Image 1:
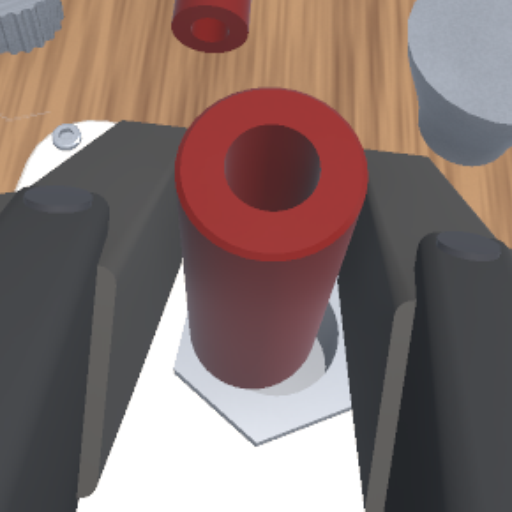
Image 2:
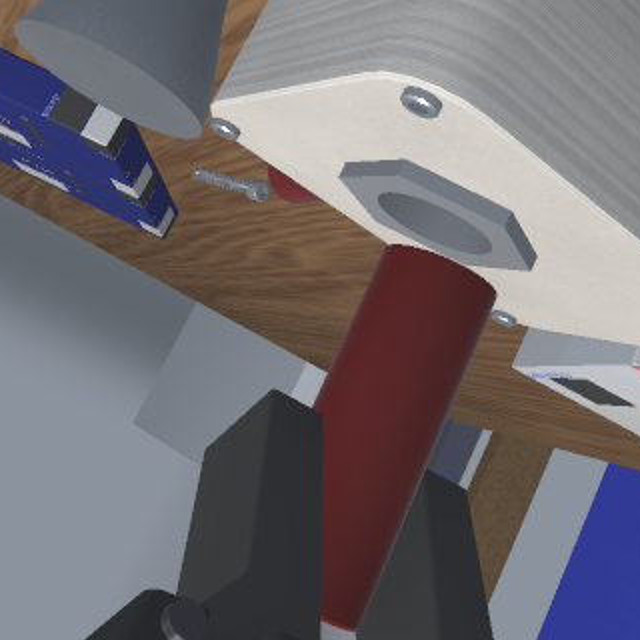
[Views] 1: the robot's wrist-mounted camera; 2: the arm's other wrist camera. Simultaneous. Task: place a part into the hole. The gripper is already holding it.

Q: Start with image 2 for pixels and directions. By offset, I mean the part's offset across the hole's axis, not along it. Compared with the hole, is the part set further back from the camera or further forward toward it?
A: Further back
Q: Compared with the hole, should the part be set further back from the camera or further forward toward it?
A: Further forward
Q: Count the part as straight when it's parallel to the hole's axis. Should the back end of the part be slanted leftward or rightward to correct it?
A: It should be slanted leftward.
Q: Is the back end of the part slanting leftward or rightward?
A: It slants rightward.
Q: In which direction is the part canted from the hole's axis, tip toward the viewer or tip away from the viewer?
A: away
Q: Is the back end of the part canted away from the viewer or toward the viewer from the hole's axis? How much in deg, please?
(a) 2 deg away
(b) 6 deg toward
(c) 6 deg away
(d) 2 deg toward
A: d
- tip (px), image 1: (253, 323)
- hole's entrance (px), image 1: (277, 331)
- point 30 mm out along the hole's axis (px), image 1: (293, 254)
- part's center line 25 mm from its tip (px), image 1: (260, 265)
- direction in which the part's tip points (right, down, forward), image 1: [-0.11, 0.53, 0.84]
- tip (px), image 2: (439, 273)
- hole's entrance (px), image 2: (434, 224)
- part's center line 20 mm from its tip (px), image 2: (388, 392)
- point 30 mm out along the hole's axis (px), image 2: (350, 400)
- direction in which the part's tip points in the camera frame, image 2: [0.41, -0.87, 0.26]
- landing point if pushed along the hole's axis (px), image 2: (457, 236)
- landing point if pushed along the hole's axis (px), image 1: (251, 338)
